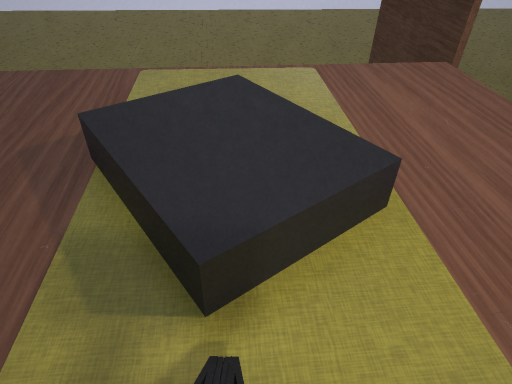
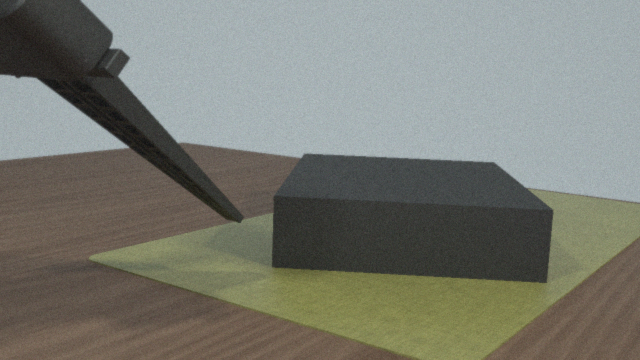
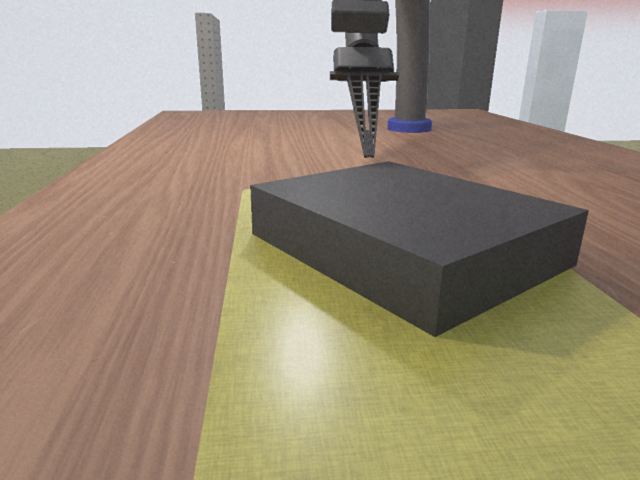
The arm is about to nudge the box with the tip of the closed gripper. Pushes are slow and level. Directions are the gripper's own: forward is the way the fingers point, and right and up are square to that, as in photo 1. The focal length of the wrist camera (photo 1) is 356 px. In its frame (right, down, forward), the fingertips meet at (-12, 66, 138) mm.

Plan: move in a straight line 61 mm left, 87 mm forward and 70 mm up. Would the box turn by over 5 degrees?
No.

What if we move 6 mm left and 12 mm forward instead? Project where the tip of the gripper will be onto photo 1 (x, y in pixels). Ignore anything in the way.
(211, 348)
